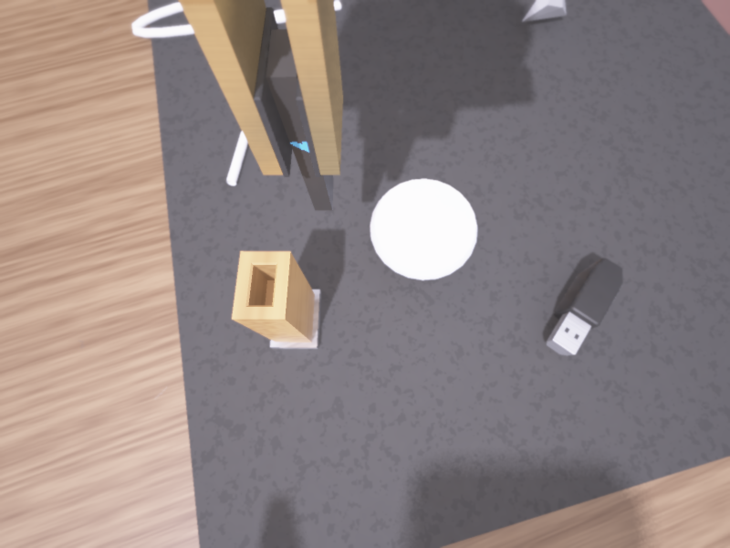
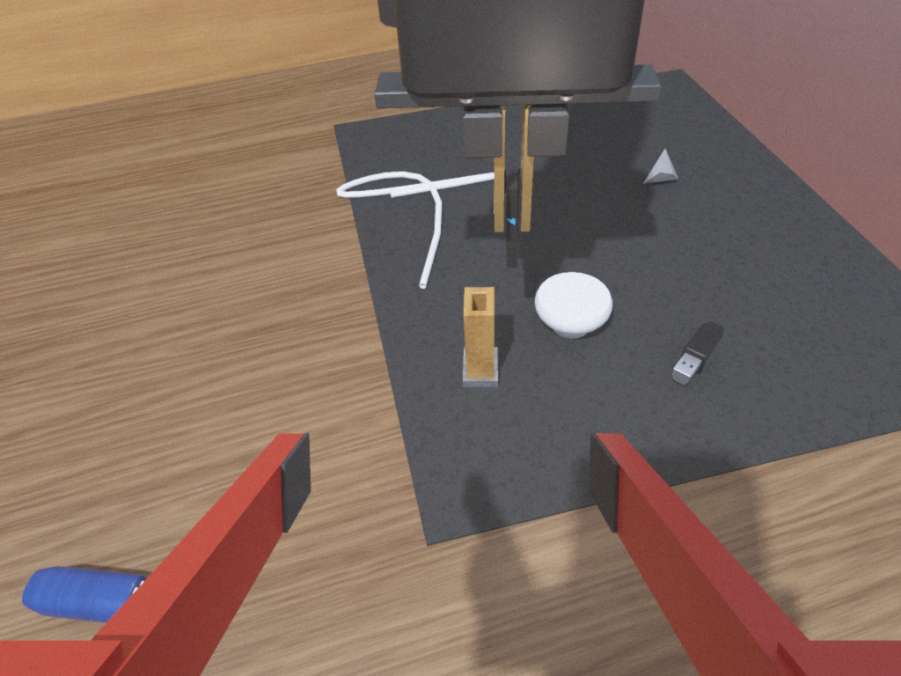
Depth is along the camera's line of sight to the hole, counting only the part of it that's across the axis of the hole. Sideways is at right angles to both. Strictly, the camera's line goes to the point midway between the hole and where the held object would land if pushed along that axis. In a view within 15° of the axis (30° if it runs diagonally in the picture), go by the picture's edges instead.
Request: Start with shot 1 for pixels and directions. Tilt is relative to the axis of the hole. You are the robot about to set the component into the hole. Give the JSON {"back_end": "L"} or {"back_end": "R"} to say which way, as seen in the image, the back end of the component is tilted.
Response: {"back_end": "L"}

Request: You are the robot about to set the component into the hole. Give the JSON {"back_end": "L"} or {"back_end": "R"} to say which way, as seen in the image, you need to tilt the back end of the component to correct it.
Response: {"back_end": "R"}

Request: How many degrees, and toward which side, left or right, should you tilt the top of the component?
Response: 1.9 degrees, right

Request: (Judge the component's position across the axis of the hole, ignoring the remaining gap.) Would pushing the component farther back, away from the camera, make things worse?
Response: Yes

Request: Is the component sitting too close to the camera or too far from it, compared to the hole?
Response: Too far

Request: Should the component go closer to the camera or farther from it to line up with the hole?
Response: Closer

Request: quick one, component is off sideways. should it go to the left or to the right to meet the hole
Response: to the left

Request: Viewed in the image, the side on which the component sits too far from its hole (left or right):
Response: Right
